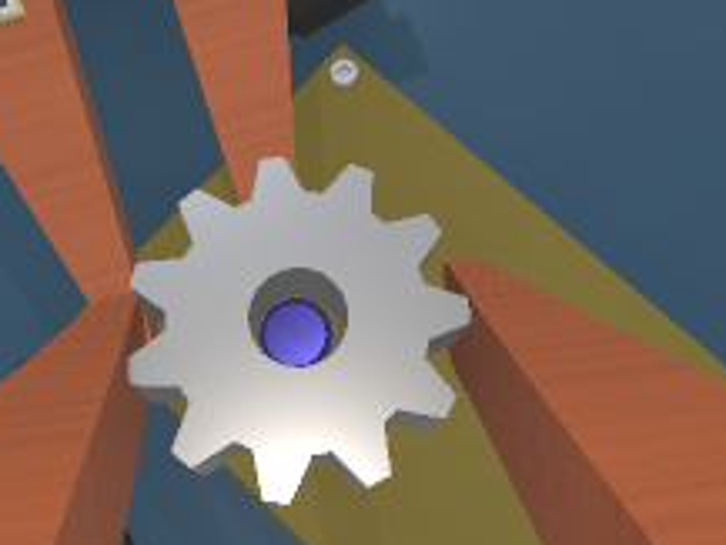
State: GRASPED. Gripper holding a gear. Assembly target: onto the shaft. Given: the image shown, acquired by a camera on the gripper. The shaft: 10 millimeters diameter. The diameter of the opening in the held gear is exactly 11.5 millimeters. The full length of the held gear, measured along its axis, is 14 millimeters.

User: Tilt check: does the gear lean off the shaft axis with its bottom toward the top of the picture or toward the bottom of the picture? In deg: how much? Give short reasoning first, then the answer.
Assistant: Bottom at [298, 340]
10 mm back along its center line: [298, 324]
If it were straight, that would be at [293, 333]
The difference has a component of 9.3 px toward the top of the picture
At about 8.58 px/mm, that's 9.3 / 8.58 = 1.1 mm
Its top leans asin(1.1 / 10) = 6° that way, so its bottom points toward the bottom of the picture
So: down, 6°
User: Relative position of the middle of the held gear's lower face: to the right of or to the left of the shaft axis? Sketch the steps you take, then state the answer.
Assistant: Bottom at [298, 340], shaft at [295, 334]
Gap along the axis ≈ 5.3 mm
Pushed straight on, it lands at [301, 343]
Its miss has a component of 6.2 px to the right
Scale that way ≈ 7.44 px/mm
Offset = 6.2 / 7.44 = 0.8 mm
So: right
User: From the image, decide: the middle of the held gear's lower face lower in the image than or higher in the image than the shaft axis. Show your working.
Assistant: Bottom at [298, 340], shaft at [295, 334]
Gap along the axis ≈ 5.3 mm
Pushed straight on, it lands at [301, 343]
Its miss has a component of 9.5 px toward the bottom of the picture
Scale that way ≈ 7.61 px/mm
Offset = 9.5 / 7.61 = 1.2 mm
So: lower
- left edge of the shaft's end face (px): [265, 334]
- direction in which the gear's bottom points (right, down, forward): [-0.04, 0.41, 0.91]
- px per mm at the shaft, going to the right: 7.4
